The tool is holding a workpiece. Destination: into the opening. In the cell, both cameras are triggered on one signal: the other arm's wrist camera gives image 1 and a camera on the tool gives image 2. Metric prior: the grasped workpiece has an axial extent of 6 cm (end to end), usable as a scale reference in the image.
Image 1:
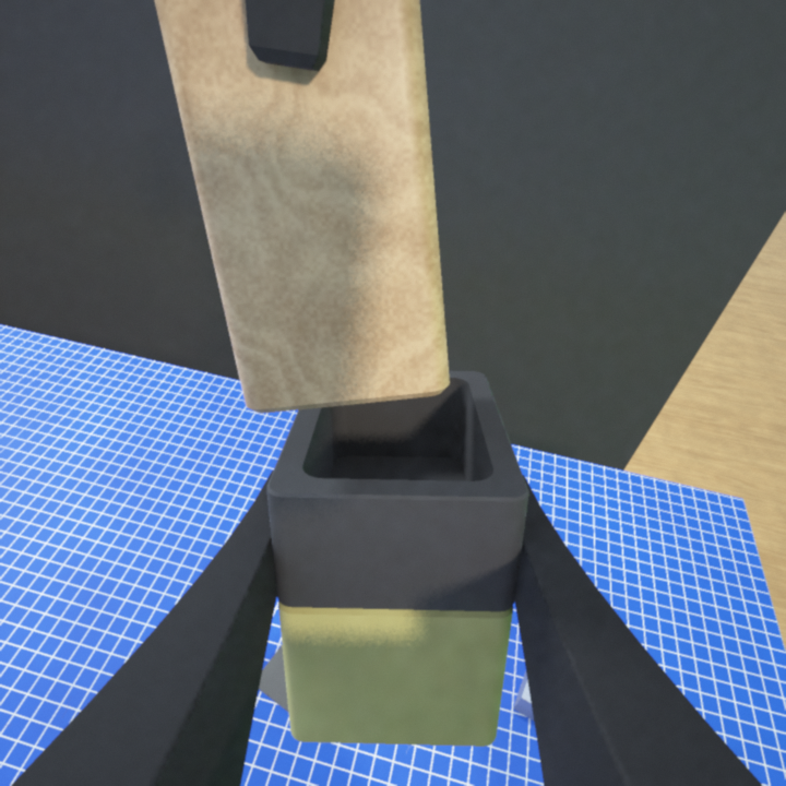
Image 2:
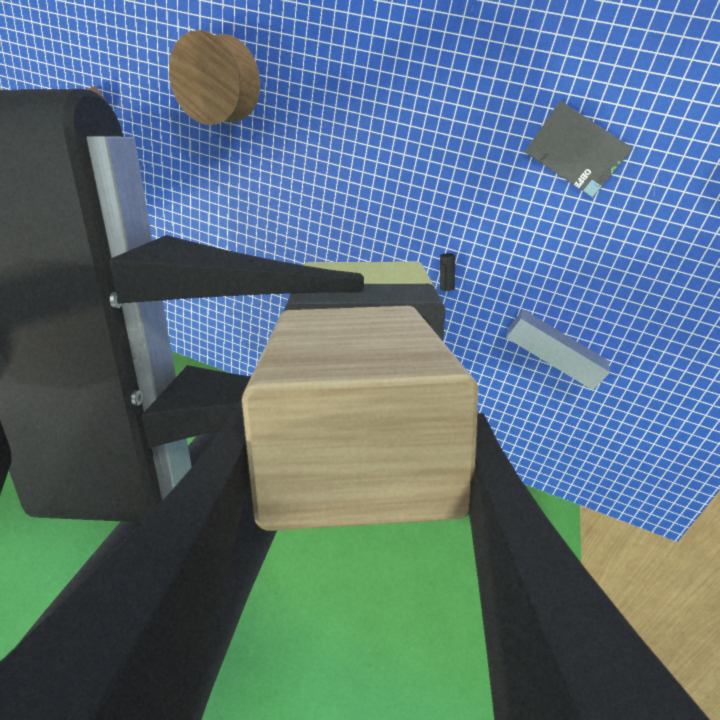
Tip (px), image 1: (356, 362)
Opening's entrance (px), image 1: (398, 418)
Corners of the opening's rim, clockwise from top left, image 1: (331, 375), (467, 377), (497, 481), (298, 478)
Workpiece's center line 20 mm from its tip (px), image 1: (337, 232)
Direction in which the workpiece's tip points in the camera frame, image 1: [0.11, 0.93, 0.35]
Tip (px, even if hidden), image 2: (349, 354)
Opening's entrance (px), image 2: (364, 359)
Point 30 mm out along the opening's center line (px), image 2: (367, 408)
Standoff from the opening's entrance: 12 mm
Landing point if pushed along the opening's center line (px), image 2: (350, 338)
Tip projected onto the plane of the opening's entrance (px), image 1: (357, 429)
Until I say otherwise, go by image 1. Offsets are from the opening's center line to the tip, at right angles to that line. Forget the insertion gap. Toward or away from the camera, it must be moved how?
Away from the camera
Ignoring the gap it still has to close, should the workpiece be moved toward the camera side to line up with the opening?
No
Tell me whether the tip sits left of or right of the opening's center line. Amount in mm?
7 mm left
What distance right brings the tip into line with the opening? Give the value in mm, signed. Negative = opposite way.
7
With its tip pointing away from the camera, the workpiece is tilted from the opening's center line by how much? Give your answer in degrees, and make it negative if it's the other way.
-3
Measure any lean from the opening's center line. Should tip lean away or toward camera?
away
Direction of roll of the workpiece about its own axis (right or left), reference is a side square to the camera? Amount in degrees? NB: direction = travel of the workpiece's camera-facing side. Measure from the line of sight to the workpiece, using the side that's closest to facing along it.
6° left
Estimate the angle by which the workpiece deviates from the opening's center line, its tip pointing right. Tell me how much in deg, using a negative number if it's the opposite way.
7
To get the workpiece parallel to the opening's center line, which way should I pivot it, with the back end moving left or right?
Right
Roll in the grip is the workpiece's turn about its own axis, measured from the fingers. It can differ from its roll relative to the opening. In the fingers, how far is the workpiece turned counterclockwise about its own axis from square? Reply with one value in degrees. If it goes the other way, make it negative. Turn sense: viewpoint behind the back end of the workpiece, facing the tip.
4
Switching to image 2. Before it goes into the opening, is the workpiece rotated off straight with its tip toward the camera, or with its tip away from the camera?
It's rotated with its tip away from the camera.
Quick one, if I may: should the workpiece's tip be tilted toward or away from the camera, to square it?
Toward
